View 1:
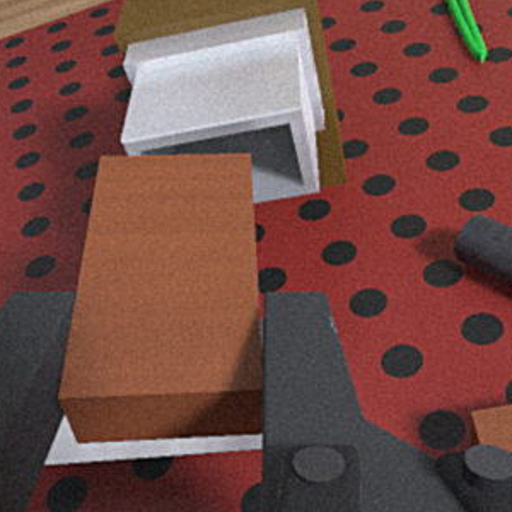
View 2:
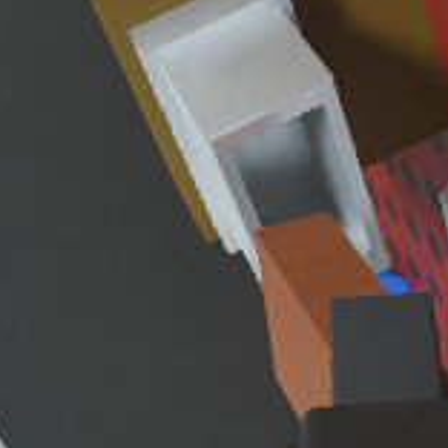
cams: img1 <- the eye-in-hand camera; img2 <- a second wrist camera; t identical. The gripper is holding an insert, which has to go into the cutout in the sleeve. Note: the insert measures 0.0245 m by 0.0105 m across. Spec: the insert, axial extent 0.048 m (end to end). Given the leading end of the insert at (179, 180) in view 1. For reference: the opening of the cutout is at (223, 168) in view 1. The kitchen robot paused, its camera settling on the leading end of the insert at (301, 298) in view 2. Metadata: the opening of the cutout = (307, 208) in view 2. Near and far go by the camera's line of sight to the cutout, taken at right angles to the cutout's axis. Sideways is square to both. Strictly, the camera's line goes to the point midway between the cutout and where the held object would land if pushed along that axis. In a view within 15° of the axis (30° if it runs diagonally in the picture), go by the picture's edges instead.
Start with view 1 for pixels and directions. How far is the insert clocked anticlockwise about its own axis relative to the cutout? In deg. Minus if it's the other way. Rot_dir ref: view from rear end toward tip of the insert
-12.9

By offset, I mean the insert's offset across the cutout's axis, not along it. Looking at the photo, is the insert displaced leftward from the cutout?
Yes

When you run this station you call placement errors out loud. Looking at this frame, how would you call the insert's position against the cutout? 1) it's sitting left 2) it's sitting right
1

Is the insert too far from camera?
No

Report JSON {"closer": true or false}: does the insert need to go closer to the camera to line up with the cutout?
{"closer": false}
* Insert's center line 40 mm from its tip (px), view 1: (169, 368)
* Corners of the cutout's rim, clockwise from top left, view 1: (139, 151), (289, 122), (304, 185), (164, 209)
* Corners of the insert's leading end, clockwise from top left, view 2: (254, 230), (328, 211), (342, 358), (276, 377)
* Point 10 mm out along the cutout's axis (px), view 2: (331, 246)
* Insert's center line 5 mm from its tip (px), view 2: (313, 316)
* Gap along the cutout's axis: 10 mm
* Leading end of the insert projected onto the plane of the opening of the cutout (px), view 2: (277, 258)
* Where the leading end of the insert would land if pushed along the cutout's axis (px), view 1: (184, 144)
